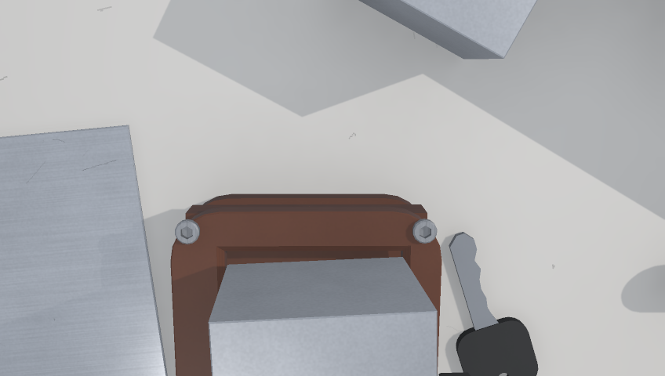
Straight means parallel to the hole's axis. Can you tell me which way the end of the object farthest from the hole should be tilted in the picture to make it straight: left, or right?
Left
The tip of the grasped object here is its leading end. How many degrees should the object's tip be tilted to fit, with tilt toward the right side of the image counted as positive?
2°
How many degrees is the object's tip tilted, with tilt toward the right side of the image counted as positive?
-2°
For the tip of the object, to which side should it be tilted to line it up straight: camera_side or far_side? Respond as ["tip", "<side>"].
["tip", "camera_side"]
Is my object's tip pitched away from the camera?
Yes.
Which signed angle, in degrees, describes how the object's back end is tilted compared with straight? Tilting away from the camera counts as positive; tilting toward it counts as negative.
-2°
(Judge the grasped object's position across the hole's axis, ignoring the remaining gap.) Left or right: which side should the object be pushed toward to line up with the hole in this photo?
left
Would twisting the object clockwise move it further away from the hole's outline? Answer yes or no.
No
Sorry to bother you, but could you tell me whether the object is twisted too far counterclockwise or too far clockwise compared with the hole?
Counterclockwise
